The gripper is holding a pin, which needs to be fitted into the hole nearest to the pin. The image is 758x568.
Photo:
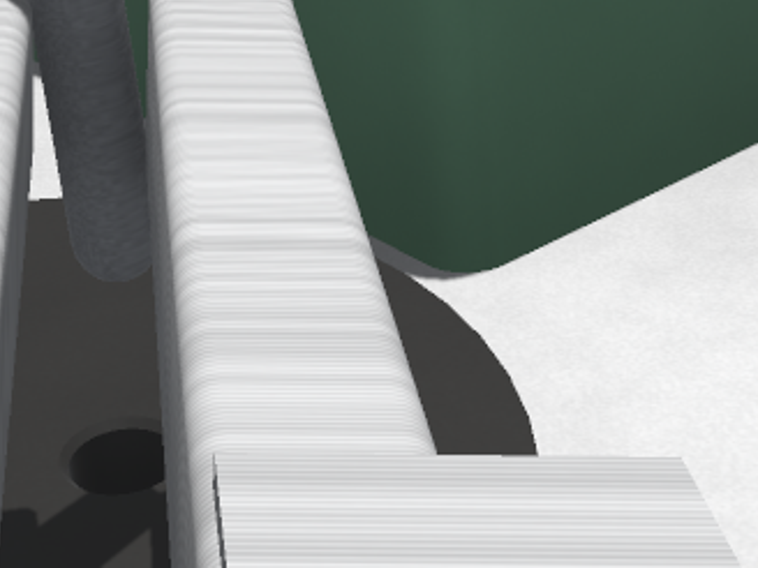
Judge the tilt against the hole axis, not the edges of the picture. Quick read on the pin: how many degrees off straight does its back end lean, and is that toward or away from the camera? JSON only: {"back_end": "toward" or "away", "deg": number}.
{"back_end": "toward", "deg": 3}

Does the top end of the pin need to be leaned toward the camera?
No

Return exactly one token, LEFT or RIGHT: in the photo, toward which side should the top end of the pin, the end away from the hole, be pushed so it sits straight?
RIGHT

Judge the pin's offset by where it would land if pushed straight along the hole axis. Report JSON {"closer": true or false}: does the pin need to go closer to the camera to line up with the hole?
{"closer": false}

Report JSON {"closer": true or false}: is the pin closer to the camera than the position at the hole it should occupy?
{"closer": true}

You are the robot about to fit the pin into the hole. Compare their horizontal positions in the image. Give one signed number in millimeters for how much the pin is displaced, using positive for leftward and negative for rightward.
-2.4 mm

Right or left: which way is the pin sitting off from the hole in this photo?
right

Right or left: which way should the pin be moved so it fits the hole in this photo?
left
